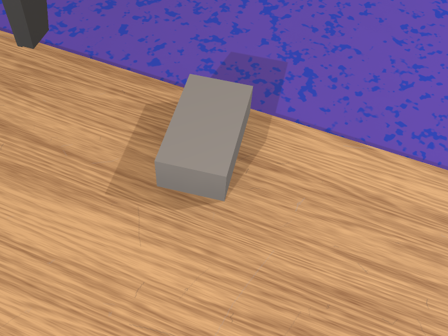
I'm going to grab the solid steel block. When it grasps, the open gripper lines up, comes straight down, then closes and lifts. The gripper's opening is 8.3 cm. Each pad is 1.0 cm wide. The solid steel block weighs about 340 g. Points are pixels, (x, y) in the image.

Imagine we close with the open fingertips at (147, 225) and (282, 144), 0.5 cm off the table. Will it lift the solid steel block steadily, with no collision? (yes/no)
no
